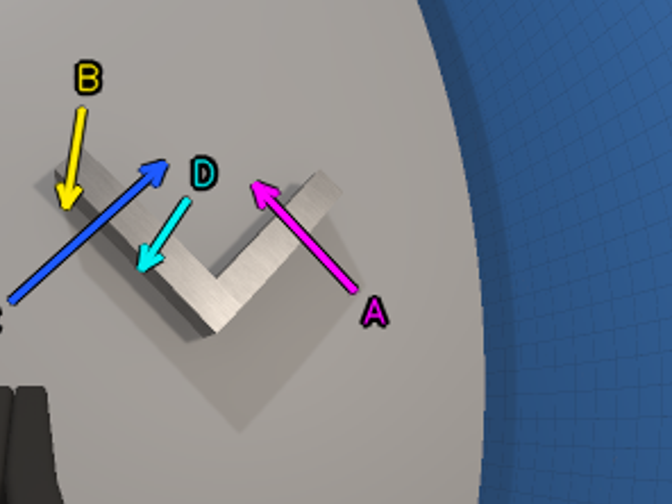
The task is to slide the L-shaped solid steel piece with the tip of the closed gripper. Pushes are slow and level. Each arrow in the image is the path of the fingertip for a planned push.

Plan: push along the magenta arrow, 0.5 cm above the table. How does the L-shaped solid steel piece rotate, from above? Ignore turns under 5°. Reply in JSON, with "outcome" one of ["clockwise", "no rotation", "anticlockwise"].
{"outcome": "anticlockwise"}
